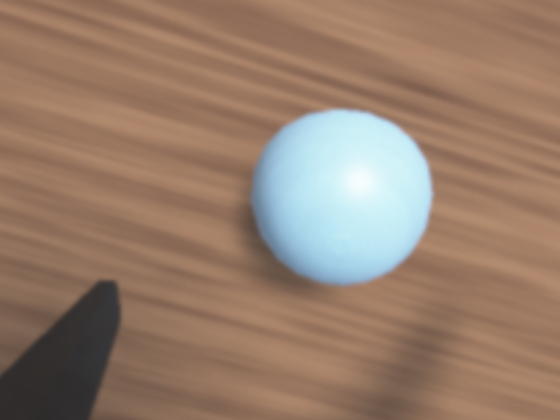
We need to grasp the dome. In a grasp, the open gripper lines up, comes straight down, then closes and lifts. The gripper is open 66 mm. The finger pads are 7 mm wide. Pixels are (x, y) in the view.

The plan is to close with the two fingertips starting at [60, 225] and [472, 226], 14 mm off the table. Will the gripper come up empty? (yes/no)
yes
